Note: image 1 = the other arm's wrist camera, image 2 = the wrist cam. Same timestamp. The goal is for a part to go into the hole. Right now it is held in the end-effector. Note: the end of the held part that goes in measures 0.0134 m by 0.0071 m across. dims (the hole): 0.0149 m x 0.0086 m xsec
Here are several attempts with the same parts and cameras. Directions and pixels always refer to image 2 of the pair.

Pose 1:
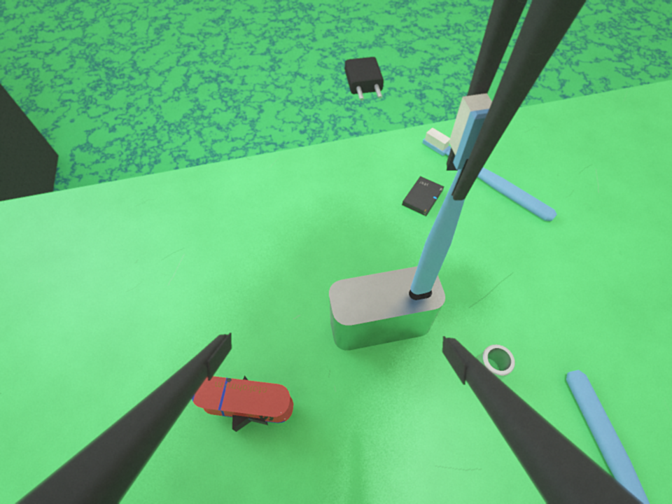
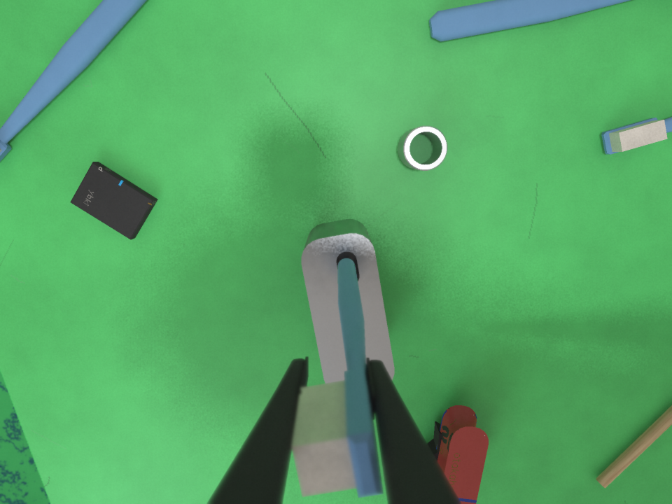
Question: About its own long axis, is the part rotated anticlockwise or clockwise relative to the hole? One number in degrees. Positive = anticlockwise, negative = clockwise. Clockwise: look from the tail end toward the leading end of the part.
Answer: 0

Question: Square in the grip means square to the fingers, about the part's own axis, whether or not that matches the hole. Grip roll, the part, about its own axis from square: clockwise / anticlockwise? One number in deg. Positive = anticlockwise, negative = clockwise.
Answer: +11

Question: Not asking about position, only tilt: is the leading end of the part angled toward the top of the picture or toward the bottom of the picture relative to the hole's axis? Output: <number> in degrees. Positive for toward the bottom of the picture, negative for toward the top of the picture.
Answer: 0
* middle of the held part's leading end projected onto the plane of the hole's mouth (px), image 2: (347, 270)

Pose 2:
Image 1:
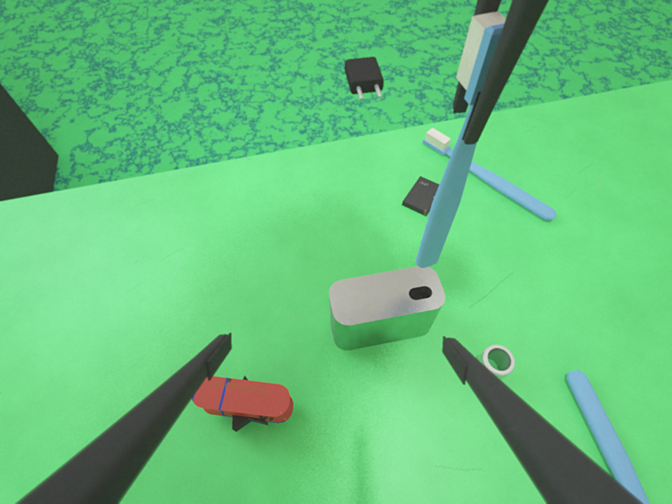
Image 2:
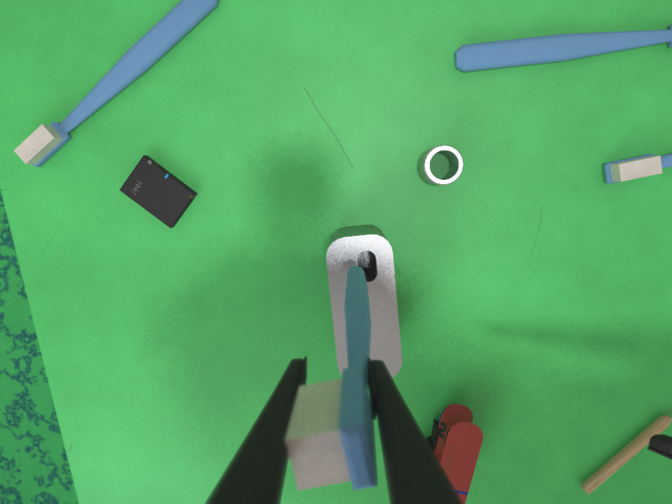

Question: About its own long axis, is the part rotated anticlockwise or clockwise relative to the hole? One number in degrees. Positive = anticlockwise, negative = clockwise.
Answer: +7

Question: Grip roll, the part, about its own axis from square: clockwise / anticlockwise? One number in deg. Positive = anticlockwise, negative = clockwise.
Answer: +13

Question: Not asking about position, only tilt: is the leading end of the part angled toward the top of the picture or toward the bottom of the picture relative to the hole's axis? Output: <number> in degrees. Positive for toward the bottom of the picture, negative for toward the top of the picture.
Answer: 0
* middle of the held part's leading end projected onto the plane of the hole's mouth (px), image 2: (356, 267)

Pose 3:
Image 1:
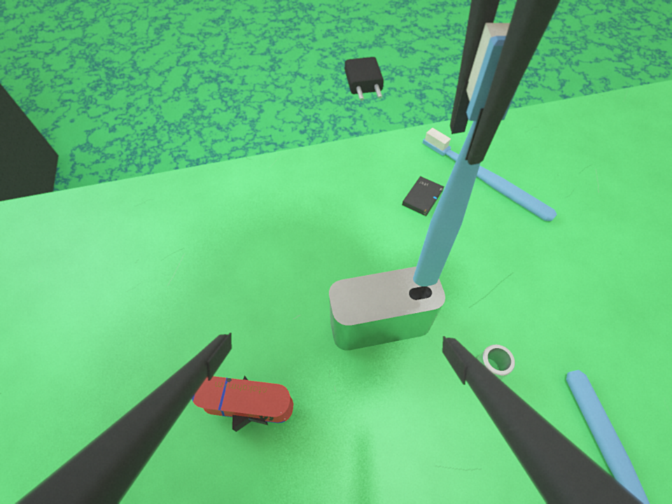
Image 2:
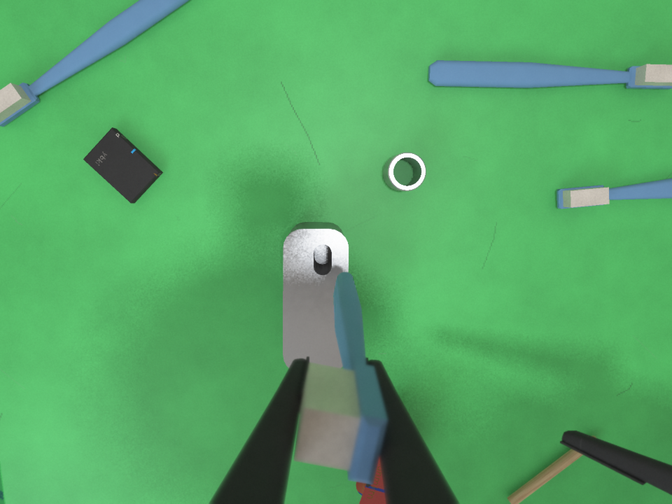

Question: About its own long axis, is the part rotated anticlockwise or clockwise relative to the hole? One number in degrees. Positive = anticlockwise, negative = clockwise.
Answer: -11

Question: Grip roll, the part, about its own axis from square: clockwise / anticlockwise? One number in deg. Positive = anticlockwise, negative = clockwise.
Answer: -11

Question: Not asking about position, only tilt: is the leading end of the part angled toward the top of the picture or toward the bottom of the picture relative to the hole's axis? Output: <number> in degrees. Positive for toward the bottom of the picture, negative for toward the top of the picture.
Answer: 0
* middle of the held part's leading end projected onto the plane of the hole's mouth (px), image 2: (340, 273)

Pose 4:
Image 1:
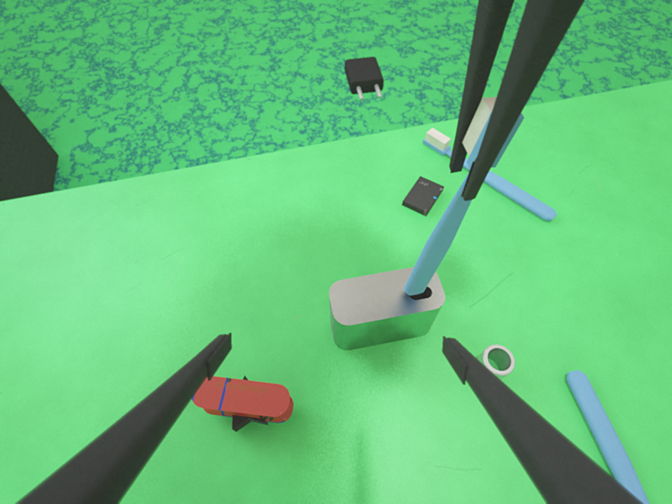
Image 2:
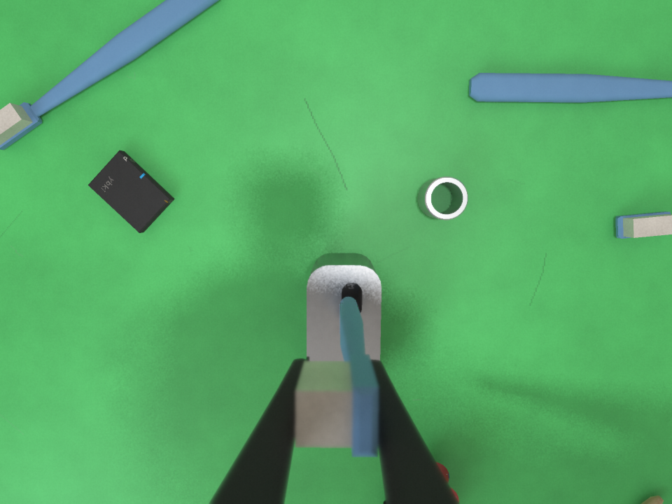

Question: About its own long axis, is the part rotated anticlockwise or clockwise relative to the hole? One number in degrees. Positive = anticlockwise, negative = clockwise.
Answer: 0

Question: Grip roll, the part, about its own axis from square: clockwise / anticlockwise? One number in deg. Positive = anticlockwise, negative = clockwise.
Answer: 0

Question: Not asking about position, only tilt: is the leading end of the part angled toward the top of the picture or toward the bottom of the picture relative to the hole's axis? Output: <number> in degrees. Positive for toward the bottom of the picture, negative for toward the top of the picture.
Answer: +5
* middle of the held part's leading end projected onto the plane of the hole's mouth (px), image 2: (348, 311)

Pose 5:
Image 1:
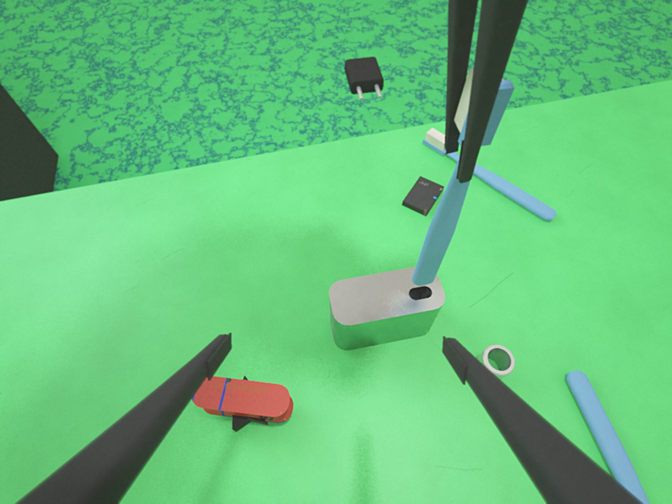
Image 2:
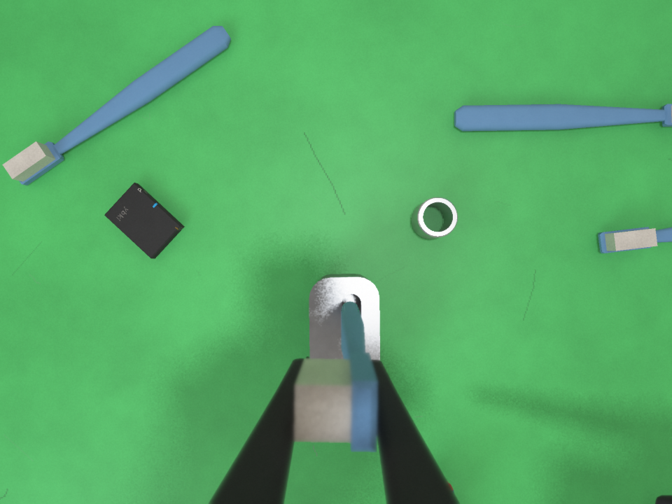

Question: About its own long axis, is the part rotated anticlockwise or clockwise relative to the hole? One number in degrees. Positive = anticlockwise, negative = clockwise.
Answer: -2

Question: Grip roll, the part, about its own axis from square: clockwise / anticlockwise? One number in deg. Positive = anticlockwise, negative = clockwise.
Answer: 0

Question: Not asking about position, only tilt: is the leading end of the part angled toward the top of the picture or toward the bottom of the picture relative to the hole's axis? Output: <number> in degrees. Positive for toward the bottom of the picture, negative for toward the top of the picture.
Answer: 0
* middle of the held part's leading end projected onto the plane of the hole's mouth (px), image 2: (349, 313)

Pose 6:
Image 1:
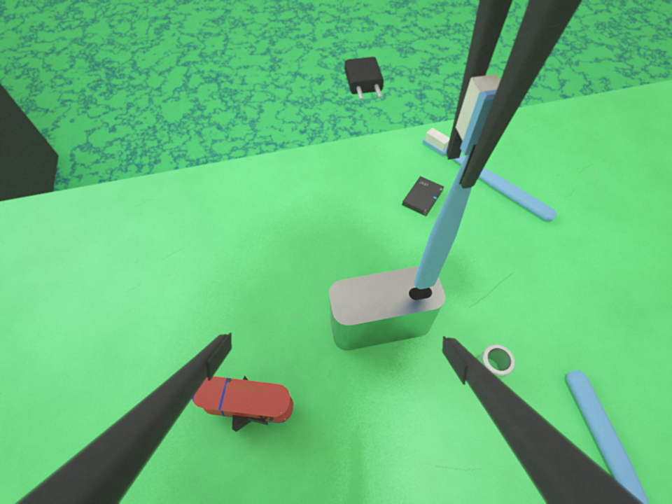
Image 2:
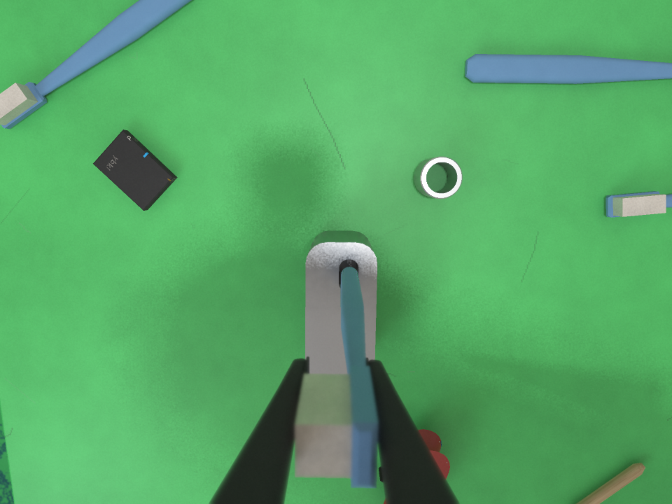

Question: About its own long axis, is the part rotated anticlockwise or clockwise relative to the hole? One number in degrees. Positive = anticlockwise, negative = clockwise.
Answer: 0

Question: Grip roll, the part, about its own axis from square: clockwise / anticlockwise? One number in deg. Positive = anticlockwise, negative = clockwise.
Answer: 0

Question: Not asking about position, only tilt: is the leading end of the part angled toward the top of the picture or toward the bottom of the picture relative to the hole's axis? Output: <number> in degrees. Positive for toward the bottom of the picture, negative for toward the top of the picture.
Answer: 0
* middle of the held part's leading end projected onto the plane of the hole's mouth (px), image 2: (348, 276)
